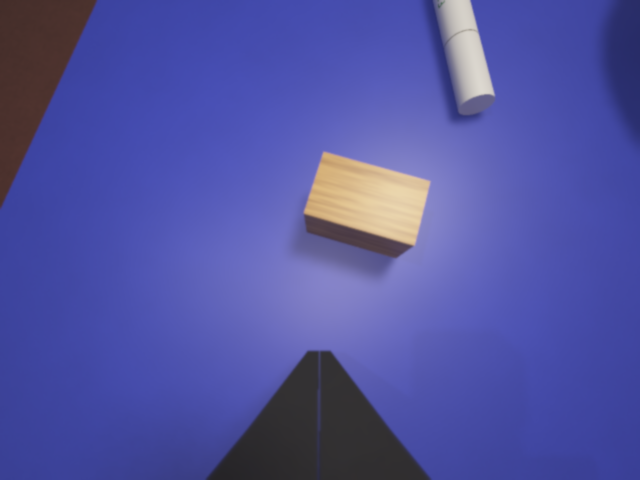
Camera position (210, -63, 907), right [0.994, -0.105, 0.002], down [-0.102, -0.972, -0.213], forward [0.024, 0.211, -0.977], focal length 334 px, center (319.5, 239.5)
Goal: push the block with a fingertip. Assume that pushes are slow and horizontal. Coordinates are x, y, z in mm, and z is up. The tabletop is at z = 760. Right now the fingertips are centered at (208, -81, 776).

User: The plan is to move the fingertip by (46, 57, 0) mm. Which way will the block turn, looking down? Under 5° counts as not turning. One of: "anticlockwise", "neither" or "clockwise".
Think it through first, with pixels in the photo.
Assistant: The push goes from (319, 362) to (414, 206).
In the photo, it goes mostly up.
The center of mass is at (362, 209).
The push's line passes right of the center of mass.
Pushing up, right of the center of mass, turns it counterclockwise.
Answer: anticlockwise
